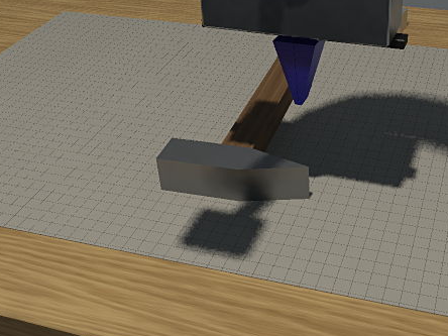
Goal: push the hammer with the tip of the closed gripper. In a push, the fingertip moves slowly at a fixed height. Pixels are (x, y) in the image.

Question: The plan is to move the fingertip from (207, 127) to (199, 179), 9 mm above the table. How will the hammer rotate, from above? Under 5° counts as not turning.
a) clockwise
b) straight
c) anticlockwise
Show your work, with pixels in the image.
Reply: In the image, it goes mostly down.
The center of mass is at (226, 164). Projected to the push's height, it's at (227, 169).
The push's line passes left of the center of mass.
Pushing down, left of the center of mass, turns it counterclockwise.
Answer: c
